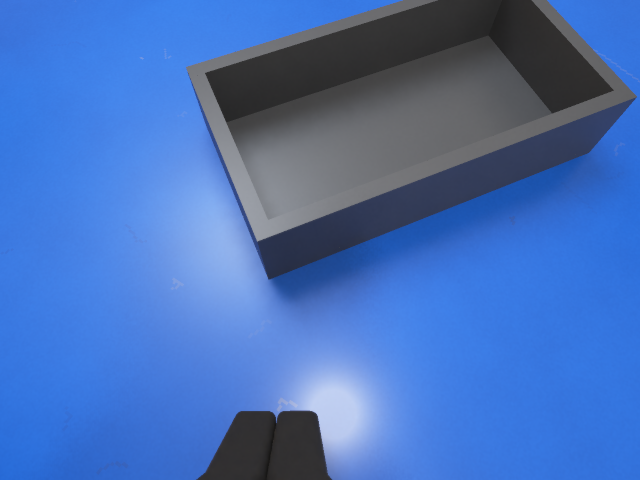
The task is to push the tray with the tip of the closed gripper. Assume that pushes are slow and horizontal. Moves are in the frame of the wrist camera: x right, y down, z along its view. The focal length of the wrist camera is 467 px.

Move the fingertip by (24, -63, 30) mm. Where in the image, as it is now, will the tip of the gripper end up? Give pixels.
(372, 165)

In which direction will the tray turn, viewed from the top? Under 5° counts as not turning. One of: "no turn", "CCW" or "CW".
CW

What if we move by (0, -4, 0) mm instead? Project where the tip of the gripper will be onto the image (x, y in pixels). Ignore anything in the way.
(276, 416)
